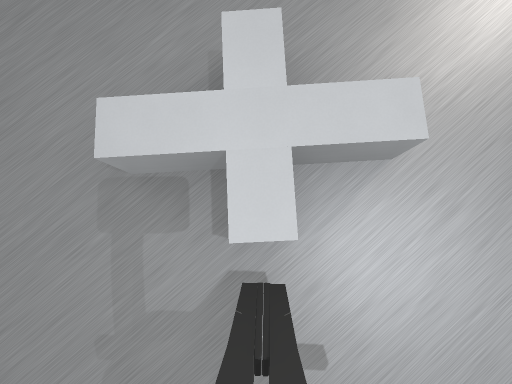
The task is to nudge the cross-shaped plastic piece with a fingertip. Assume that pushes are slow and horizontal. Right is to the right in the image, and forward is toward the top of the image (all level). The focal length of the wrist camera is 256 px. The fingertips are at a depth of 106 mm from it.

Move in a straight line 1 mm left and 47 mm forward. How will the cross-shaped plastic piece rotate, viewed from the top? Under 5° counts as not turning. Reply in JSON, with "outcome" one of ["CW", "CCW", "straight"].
{"outcome": "straight"}

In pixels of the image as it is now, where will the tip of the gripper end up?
(260, 179)
